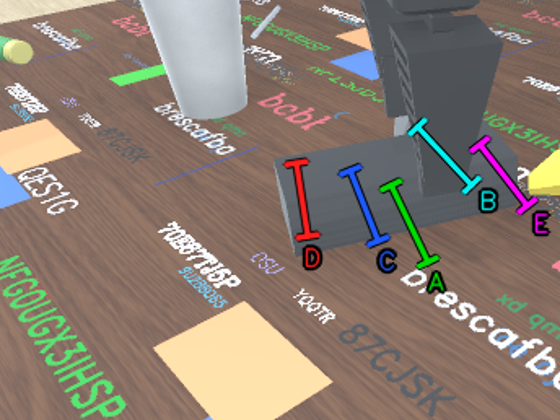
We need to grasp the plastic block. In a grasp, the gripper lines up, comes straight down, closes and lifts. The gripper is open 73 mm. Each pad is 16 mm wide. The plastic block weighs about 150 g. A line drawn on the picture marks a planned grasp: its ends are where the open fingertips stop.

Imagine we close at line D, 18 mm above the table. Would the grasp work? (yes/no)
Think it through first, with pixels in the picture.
Open fingertips: (296, 163) and (307, 236)
Way in: clear.
The fingers overlap it by 13 mm from their tips.
Width at the pads: 46 mm
Once gripped, the pads press on it head-on.
Weight: about 150 g
Center of mass: (397, 182), 49 mm horizontally from the middle of where it's gripped
The pads can hold that.
Answer: yes
